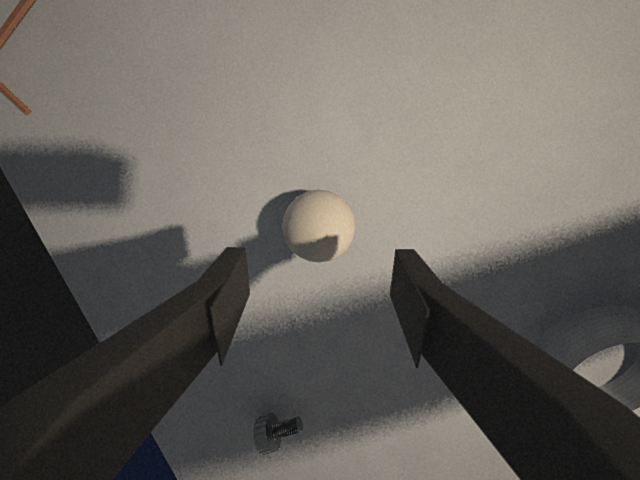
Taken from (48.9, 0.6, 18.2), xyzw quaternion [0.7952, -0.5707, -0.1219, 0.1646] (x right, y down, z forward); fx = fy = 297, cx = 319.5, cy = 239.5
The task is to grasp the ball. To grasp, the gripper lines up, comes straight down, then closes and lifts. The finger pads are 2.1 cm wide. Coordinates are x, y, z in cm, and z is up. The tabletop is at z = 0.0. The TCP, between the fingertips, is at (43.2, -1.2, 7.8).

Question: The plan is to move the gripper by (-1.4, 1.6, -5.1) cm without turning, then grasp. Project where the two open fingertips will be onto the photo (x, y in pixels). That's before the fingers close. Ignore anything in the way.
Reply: (235, 238) and (336, 239)

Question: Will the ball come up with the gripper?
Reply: No

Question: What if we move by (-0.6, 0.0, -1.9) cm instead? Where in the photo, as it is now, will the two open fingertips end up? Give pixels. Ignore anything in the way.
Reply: (254, 262) and (378, 263)

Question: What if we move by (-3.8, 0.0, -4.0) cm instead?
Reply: (248, 291) and (349, 292)

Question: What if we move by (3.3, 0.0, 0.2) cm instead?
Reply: (268, 195) and (432, 197)

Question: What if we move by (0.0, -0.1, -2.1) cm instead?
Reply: (260, 249) and (384, 250)

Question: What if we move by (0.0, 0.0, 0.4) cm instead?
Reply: (245, 276) and (394, 278)

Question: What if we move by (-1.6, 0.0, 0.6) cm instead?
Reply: (235, 312) and (379, 313)

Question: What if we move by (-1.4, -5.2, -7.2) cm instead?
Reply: (344, 256) and (431, 257)

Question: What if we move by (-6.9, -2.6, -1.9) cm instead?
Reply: (274, 369) and (377, 370)
